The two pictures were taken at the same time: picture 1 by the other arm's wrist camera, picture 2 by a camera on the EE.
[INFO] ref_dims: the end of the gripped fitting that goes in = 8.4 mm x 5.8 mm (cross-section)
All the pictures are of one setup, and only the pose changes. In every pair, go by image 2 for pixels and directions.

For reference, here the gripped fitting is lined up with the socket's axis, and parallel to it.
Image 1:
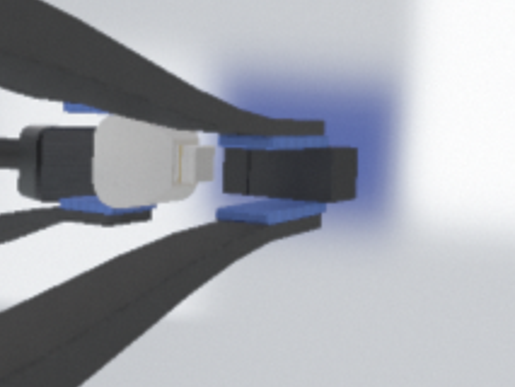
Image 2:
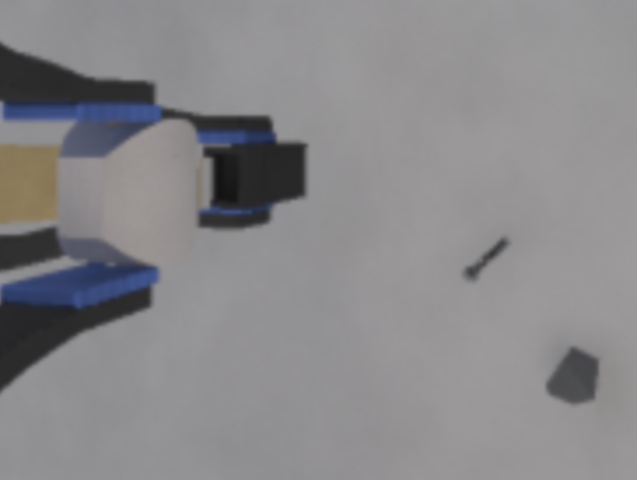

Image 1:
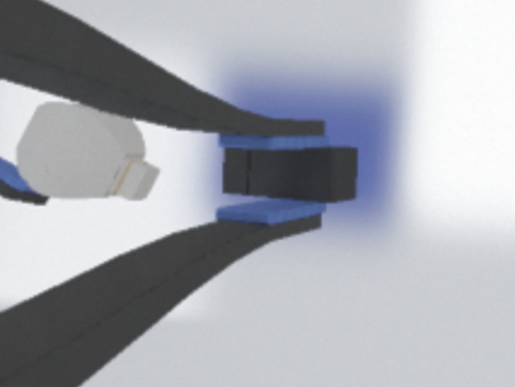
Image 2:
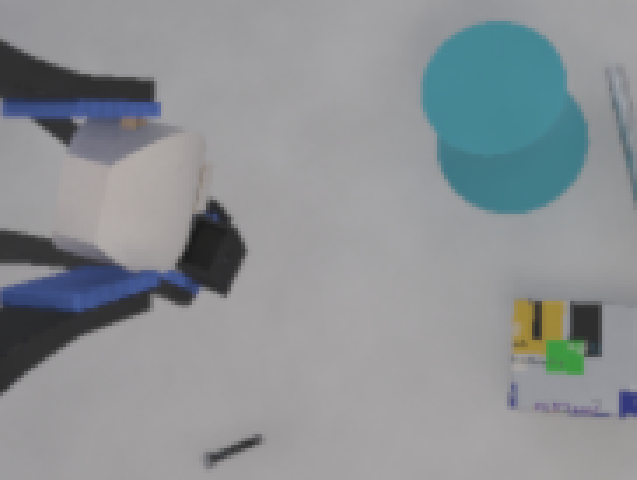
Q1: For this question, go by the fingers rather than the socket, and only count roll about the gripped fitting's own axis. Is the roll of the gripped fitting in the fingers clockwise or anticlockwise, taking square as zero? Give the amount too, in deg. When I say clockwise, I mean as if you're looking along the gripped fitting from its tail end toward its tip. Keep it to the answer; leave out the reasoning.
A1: clockwise, 12°
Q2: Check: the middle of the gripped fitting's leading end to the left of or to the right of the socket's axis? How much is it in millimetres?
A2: right, 1.7 mm
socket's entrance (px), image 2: (203, 244)
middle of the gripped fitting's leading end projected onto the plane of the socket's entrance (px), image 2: (214, 215)
